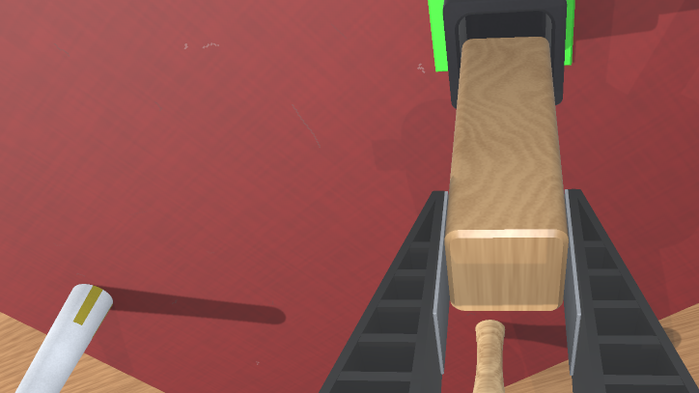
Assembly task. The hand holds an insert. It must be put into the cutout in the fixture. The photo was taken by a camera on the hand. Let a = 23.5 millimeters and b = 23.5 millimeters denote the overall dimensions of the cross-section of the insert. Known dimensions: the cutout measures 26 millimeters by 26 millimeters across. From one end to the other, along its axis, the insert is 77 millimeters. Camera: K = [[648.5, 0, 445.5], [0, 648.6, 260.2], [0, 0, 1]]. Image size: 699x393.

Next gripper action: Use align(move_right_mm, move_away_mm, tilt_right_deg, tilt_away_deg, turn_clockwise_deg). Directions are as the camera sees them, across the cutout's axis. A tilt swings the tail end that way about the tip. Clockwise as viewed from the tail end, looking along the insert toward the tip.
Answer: align(0.0, -0.6, 0, 0, -1)

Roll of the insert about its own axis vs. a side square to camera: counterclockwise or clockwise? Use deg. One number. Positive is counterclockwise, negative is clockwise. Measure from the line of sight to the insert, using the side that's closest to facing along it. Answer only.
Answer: 0

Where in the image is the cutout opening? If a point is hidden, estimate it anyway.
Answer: [505, 57]

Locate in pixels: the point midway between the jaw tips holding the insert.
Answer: [505, 222]

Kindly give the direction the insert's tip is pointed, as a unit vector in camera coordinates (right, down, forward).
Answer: [0.06, -0.72, 0.69]

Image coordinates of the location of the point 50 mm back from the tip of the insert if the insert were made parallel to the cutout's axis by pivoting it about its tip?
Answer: [505, 189]

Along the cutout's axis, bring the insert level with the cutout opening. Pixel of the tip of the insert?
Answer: [505, 59]
